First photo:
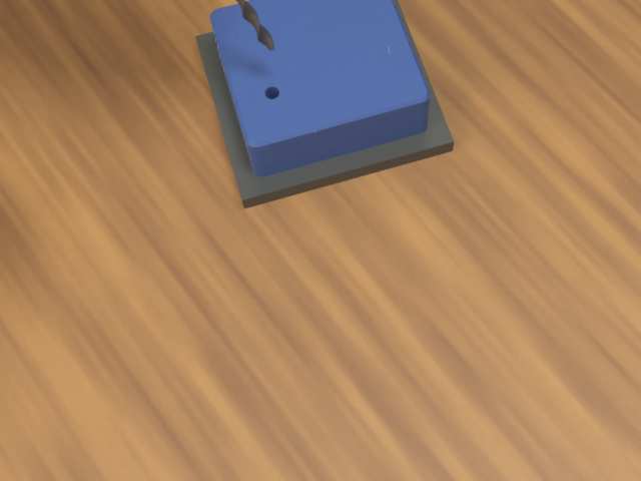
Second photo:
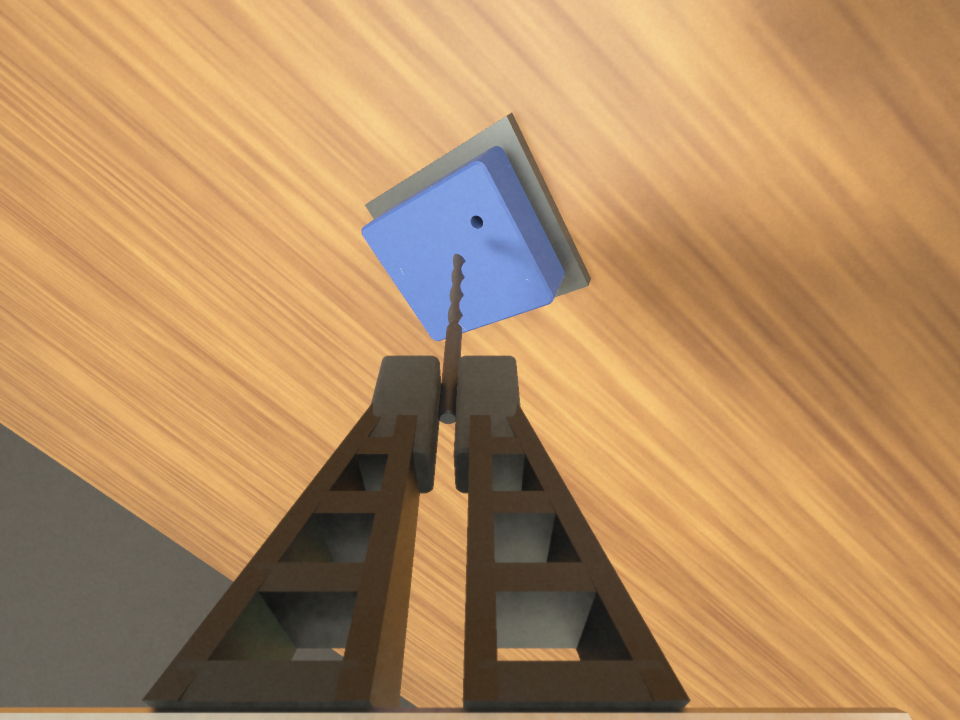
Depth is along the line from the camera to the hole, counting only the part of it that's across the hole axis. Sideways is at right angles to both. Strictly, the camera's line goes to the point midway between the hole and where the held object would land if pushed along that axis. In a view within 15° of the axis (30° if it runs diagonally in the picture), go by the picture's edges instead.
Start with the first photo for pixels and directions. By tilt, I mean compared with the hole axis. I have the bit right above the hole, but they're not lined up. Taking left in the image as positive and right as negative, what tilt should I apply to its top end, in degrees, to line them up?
-18°
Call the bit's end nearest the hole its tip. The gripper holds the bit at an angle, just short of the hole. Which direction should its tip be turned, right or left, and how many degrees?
Left, 18 degrees
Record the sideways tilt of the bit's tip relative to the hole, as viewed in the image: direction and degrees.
Right, 18°
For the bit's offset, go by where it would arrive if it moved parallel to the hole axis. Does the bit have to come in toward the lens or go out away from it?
in
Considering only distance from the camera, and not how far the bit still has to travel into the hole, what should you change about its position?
Move it closer to the camera
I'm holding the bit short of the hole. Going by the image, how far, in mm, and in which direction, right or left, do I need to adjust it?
1.5 mm, left
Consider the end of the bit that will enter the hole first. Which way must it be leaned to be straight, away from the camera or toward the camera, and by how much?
Away from the camera, 10°
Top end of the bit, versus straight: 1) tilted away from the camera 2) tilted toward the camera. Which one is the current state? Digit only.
1
